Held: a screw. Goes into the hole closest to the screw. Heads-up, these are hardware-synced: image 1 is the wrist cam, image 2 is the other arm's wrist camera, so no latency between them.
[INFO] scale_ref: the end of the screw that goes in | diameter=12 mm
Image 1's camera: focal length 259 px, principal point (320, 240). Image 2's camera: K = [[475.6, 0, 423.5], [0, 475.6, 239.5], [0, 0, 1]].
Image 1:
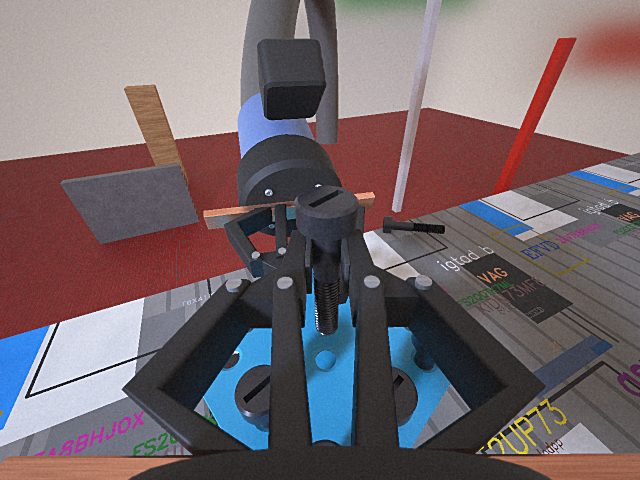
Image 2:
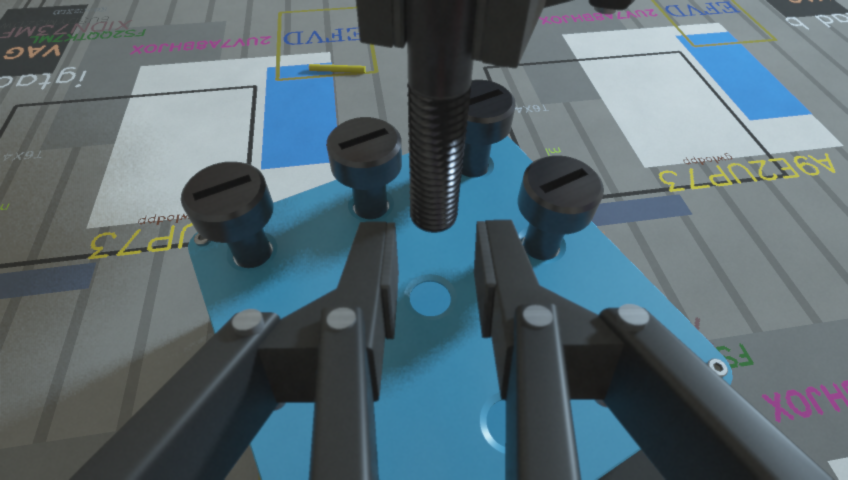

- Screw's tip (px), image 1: (326, 326)
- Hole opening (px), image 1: (325, 358)
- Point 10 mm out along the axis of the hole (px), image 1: (325, 349)
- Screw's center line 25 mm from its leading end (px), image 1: (326, 294)
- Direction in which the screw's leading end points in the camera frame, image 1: [0.02, 0.80, 0.60]
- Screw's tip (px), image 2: (433, 215)
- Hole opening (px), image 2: (430, 296)
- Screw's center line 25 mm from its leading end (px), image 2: (437, 136)
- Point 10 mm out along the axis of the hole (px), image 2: (431, 278)
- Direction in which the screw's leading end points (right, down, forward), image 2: [-0.01, 0.60, 0.80]
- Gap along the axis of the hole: 36.2 mm
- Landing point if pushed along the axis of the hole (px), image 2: (429, 291)
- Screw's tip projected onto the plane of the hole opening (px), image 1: (326, 361)
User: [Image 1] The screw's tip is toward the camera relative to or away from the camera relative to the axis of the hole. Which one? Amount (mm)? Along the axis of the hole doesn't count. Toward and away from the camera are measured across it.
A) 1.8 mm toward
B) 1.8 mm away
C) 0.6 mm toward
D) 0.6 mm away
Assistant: A
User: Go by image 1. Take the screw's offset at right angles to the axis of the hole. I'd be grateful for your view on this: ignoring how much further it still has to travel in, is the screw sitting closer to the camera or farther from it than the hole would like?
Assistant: closer
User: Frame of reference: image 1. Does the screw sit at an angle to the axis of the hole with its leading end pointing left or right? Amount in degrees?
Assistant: 0°
